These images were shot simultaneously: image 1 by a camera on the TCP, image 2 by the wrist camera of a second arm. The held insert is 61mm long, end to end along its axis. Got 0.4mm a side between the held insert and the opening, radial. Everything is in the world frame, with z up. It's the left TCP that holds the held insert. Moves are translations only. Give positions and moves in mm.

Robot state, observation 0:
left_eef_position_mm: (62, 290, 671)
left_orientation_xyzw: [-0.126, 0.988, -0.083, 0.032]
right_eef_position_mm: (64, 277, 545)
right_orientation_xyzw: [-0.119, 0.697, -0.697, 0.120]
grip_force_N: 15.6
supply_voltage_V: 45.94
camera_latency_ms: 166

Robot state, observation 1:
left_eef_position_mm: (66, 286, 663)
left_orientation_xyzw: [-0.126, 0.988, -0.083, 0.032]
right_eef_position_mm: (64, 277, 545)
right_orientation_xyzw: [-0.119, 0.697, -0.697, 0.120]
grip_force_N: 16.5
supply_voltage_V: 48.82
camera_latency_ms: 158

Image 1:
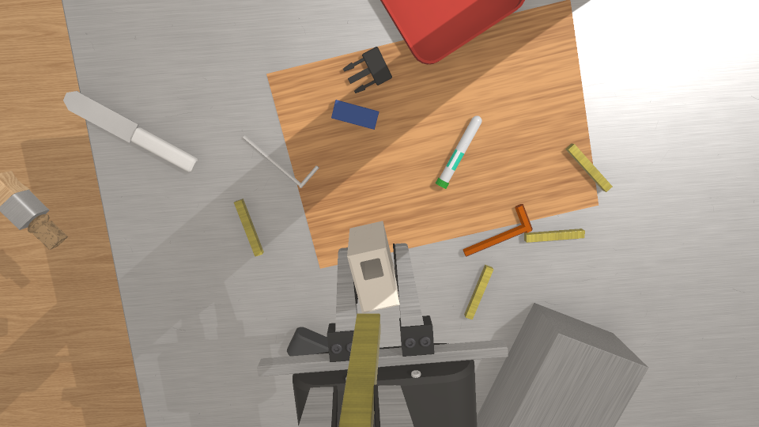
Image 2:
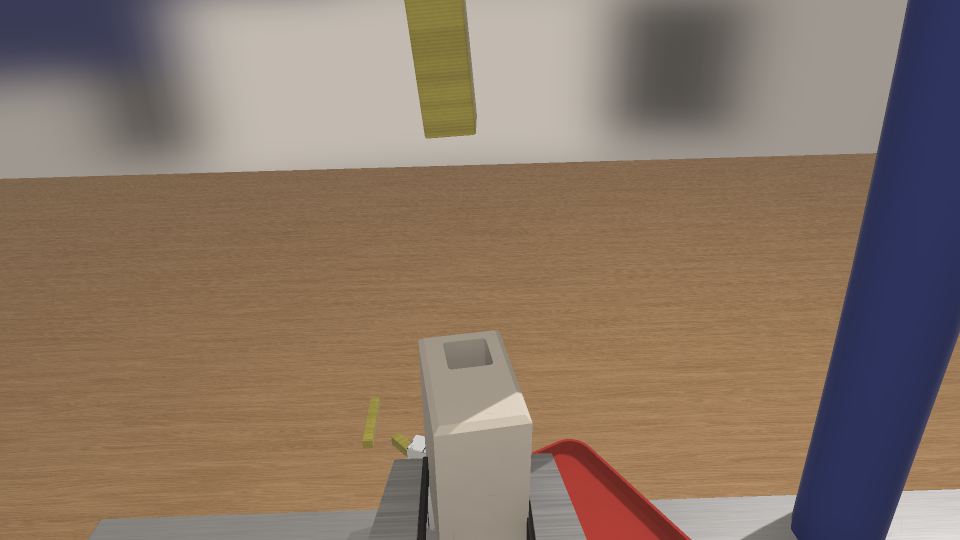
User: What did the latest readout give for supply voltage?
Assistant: 48.82 V

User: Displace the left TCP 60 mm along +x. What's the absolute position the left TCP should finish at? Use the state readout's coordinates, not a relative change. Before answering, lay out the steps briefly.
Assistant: Now at (66, 286, 663)
Move by (60, 0, 0)
x: 66 + 60 = 126
y: 286 + 0 = 286
z: 663 + 0 = 663
Final answer: (126, 286, 663)

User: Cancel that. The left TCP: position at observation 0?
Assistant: (62, 290, 671)
